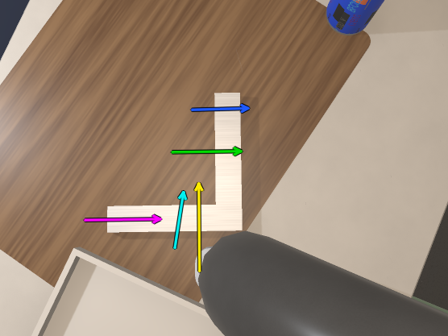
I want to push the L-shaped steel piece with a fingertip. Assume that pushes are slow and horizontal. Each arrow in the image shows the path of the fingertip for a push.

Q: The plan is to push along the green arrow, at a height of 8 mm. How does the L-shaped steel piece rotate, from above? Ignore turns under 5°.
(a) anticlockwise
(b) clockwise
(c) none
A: b

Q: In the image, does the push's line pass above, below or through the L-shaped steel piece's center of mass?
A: Above it

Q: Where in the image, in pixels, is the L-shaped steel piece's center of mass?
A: (199, 186)

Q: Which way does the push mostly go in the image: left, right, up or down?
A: right

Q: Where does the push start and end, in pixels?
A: From (172, 152) to (240, 151)
